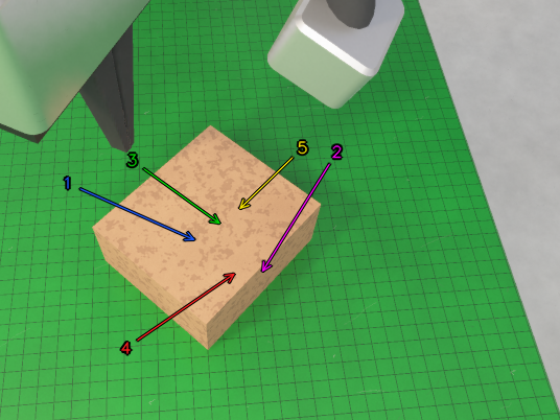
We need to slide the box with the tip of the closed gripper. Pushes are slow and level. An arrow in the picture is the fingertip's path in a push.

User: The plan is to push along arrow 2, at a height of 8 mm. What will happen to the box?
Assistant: It slides, and turns clockwise by about 30° (seen from above).
